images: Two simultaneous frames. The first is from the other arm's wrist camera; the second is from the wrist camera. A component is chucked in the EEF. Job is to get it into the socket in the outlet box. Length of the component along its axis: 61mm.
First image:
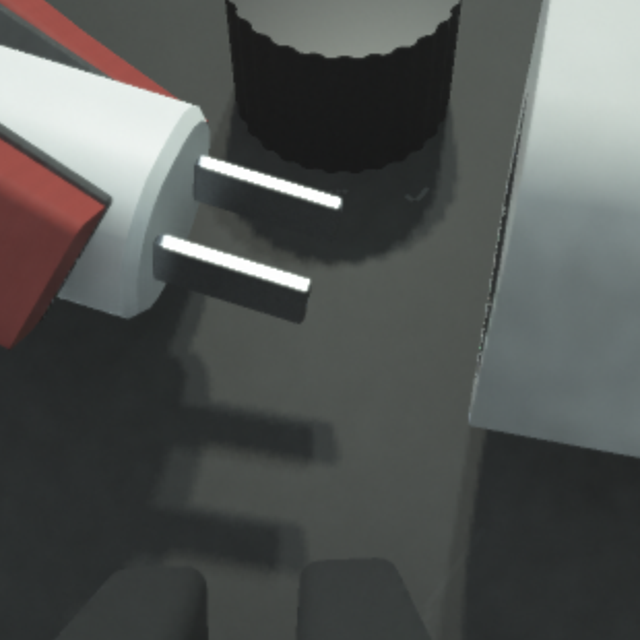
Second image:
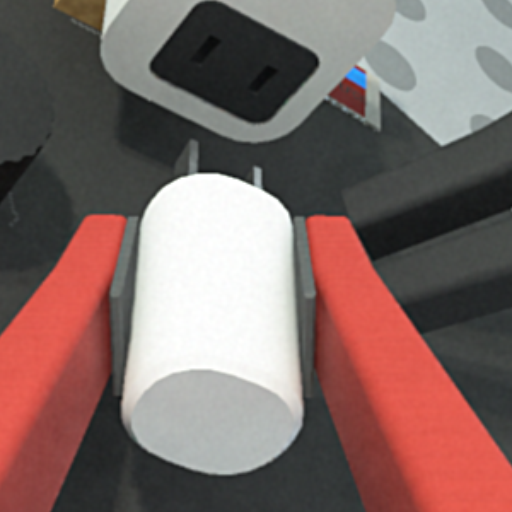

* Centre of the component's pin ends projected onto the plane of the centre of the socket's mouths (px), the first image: (490, 291)
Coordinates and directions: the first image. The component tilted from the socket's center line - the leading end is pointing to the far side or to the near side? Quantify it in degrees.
Far side, 3°
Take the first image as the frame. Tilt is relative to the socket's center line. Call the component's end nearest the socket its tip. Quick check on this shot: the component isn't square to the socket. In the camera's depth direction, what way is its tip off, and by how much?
Away from the camera, 3°
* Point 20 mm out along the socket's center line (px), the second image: (233, 138)
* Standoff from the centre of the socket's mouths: 19.2 mm
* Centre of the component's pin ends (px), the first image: (323, 261)
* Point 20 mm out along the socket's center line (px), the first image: (319, 206)
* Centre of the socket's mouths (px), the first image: (501, 238)
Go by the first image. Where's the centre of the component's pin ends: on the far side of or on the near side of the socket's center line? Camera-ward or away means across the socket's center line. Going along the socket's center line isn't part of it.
Far side
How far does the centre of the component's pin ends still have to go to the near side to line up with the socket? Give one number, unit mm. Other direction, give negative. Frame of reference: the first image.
5.2
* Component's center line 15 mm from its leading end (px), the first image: (197, 222)
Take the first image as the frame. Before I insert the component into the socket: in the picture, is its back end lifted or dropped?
Lifted
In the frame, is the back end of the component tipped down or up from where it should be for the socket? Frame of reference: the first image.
up
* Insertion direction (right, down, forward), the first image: [0.98, 0.18, -0.07]
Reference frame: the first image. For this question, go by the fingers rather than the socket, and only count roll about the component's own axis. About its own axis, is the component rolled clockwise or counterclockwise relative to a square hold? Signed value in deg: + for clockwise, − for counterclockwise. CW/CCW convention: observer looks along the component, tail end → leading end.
28
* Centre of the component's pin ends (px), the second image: (218, 165)
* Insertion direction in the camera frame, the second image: [0.03, -0.70, 0.71]
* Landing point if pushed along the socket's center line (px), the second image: (219, 95)
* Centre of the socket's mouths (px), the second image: (234, 65)
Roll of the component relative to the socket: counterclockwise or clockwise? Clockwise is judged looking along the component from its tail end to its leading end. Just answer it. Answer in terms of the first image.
Counterclockwise
